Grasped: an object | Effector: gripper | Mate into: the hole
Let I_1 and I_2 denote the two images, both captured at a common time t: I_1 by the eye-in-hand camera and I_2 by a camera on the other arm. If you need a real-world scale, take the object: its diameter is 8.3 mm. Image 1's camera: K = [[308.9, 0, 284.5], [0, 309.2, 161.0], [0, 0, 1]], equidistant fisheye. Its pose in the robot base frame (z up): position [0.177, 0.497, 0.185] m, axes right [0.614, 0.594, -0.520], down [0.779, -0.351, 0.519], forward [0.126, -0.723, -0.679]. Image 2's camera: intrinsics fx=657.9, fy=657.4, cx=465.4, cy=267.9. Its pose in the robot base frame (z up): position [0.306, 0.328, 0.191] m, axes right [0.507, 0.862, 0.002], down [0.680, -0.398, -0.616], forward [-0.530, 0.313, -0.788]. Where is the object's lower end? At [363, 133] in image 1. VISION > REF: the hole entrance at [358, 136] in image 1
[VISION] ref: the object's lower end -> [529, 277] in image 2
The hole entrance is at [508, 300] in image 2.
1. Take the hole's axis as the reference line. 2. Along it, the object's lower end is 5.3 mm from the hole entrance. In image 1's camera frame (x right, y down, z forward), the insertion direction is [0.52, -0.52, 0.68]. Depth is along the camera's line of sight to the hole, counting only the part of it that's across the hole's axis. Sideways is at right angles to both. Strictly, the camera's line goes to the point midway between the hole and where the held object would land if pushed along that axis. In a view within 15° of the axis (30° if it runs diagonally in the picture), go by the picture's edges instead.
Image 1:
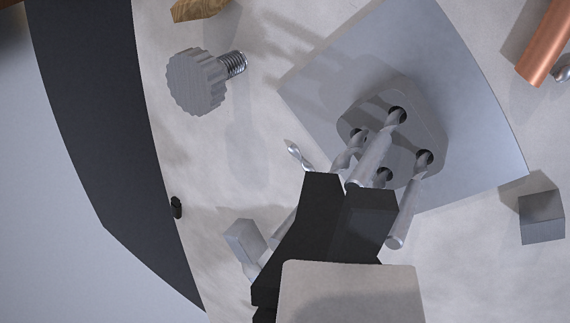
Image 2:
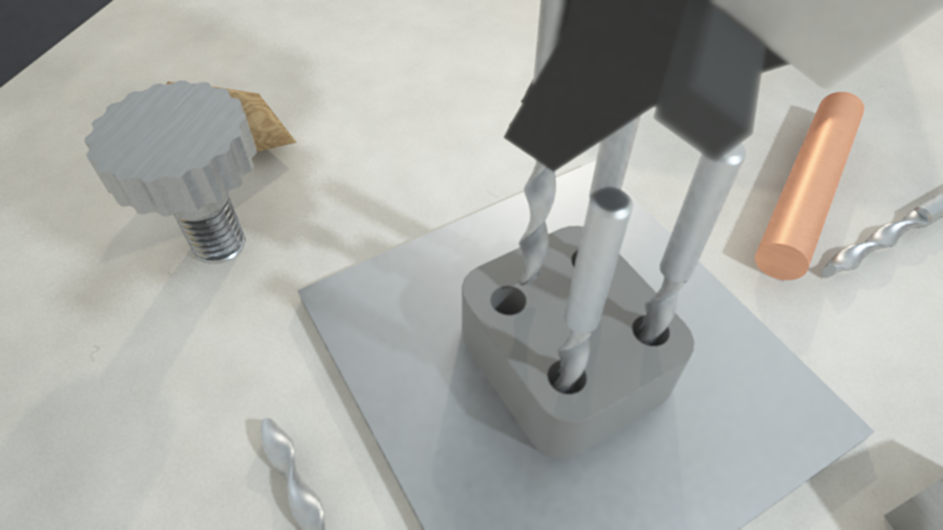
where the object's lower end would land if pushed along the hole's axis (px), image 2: [528, 287]
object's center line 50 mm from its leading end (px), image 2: [544, 147]

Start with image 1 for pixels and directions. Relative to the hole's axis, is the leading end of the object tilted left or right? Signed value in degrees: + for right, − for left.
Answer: 0
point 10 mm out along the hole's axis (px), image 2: [510, 280]

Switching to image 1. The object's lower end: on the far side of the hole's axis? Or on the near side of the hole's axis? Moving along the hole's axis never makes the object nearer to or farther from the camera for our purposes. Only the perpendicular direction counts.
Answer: near side

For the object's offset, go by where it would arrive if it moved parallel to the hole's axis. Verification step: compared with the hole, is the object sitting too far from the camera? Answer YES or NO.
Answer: NO
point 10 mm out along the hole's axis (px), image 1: [352, 144]
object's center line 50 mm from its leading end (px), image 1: [326, 183]
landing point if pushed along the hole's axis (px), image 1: [366, 129]

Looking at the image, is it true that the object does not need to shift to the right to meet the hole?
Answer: Yes
